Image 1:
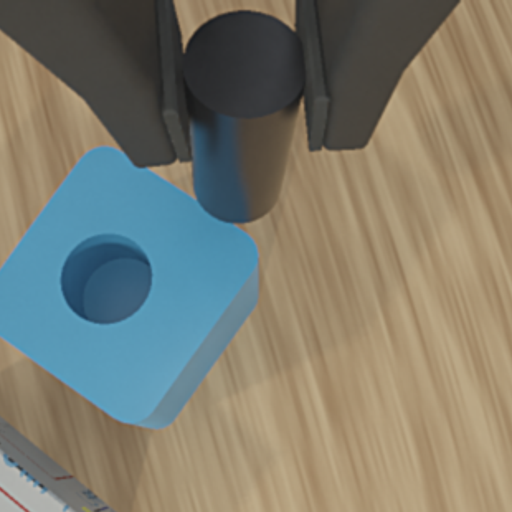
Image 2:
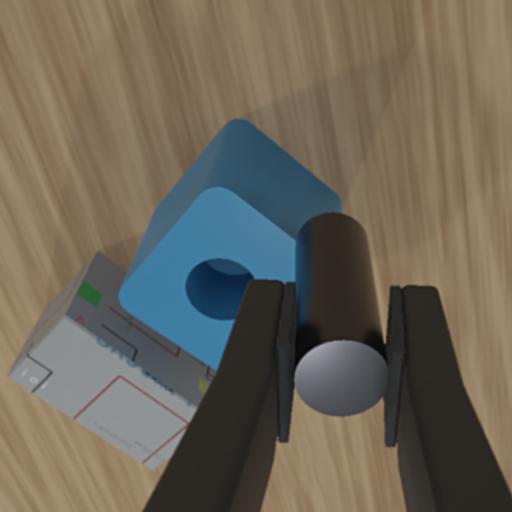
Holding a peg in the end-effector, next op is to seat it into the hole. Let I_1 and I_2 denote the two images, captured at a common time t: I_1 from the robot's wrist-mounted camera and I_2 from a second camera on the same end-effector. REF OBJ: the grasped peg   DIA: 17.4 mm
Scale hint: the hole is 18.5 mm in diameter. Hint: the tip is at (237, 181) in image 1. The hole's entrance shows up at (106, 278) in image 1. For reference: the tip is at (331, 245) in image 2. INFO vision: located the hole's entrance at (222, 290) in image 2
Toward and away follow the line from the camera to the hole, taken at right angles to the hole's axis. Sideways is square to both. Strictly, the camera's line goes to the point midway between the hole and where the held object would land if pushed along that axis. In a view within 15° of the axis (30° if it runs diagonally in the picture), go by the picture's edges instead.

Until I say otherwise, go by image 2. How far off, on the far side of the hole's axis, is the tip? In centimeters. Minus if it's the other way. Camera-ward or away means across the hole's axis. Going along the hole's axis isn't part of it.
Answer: -1.95

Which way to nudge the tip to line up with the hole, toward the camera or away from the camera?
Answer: Away

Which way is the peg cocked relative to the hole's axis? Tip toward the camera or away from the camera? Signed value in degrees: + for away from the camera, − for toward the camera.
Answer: 2

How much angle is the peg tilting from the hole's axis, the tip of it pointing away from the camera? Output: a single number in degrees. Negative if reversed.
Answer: 2

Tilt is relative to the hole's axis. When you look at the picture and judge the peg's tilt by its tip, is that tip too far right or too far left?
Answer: The tip is too far left.

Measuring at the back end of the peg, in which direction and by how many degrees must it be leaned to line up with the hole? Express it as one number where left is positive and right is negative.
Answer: +3°

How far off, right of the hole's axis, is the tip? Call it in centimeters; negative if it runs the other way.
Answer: 2.50

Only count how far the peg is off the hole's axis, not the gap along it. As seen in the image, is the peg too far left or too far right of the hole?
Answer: Too far right
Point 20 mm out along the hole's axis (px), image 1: (87, 257)
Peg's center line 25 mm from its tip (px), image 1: (240, 134)
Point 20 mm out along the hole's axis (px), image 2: (211, 335)
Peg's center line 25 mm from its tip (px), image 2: (336, 300)
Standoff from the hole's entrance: 0.44 cm
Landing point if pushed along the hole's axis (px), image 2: (332, 237)
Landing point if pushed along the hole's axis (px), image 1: (237, 188)
